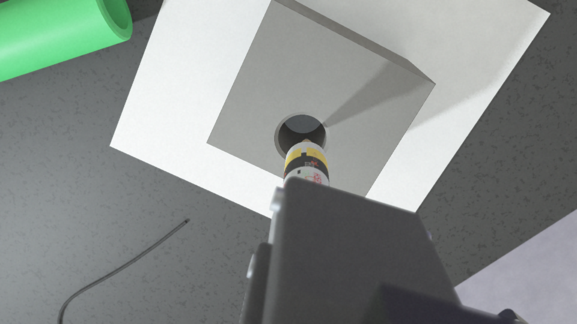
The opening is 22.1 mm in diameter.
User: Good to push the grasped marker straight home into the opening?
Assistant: Yes. It's lined up and straight, so push it straight in.
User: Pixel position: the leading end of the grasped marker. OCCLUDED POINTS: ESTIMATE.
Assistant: (306, 139)
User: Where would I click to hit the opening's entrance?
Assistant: (302, 139)
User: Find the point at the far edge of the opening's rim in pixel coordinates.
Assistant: (301, 161)
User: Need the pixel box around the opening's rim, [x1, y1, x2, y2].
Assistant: [277, 115, 326, 161]
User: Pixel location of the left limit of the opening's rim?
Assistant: (277, 138)
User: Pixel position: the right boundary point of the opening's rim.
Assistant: (326, 139)
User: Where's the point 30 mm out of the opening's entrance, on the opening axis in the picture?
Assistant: (301, 164)
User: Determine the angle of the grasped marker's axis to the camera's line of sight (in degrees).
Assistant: 19.4
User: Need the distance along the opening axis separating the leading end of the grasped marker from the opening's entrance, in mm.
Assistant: 3.7
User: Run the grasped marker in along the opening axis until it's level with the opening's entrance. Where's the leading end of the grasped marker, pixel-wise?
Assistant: (306, 137)
